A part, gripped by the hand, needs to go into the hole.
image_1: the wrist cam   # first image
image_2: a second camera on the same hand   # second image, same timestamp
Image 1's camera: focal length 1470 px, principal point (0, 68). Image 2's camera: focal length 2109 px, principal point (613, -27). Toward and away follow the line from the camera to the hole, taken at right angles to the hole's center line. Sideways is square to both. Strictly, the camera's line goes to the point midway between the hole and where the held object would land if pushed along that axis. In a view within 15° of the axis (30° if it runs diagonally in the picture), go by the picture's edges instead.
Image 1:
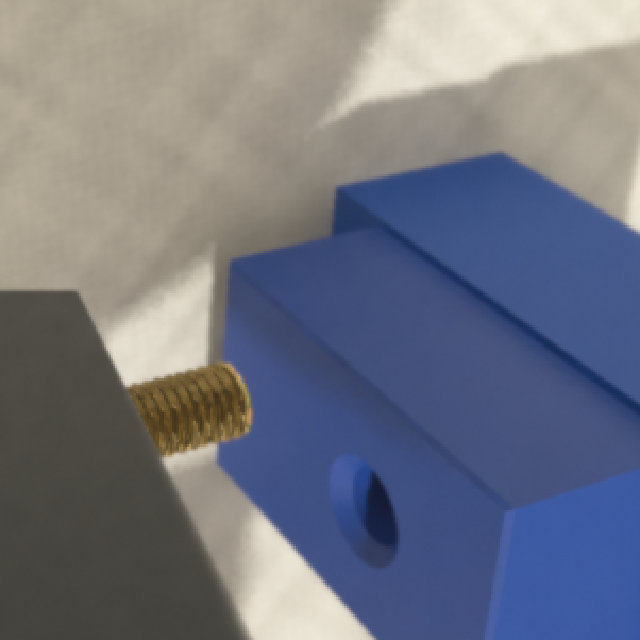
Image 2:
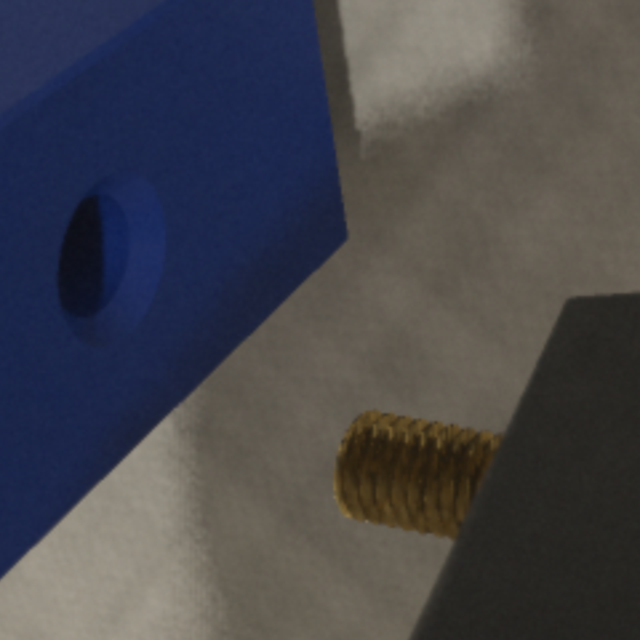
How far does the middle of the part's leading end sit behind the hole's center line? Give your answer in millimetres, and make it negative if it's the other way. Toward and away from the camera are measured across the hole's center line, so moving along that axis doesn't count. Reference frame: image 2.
8.0
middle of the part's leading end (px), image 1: (232, 398)
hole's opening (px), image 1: (362, 510)
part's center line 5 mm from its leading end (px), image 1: (164, 416)
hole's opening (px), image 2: (113, 259)
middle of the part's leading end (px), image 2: (359, 463)
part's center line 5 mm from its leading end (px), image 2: (458, 482)
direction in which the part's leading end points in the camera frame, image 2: [-0.92, -0.08, 0.39]
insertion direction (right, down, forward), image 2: [-0.92, -0.08, 0.39]
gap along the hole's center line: 9.7 mm
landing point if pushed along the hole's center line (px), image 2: (179, 428)
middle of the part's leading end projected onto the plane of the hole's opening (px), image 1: (357, 365)
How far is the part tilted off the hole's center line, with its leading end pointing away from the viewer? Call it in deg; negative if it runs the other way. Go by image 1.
0
